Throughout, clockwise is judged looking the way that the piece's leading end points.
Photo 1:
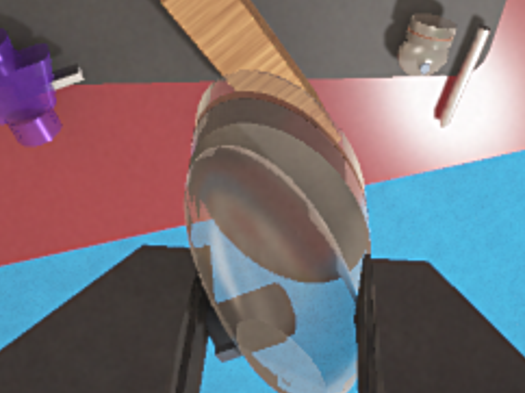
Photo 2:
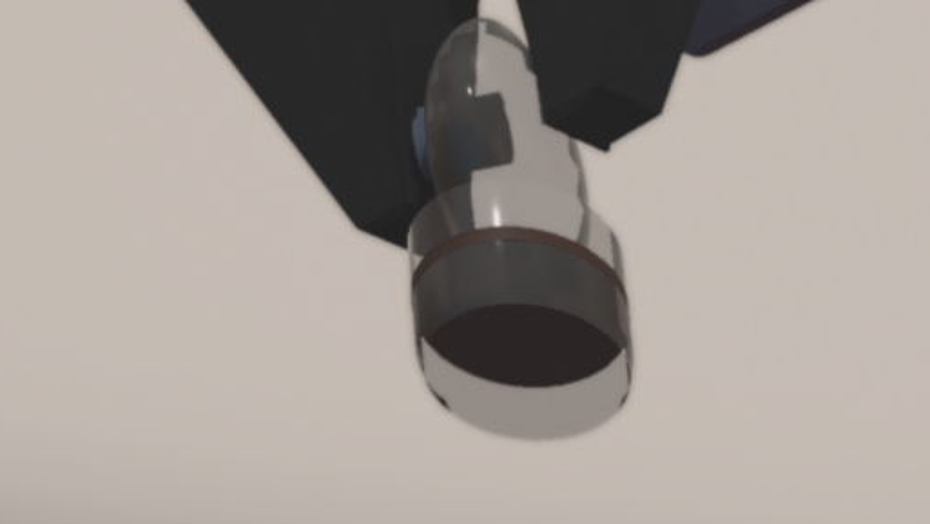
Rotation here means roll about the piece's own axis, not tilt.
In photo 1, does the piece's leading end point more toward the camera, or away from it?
away
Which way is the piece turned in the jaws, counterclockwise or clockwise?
counterclockwise
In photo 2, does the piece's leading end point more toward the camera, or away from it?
toward
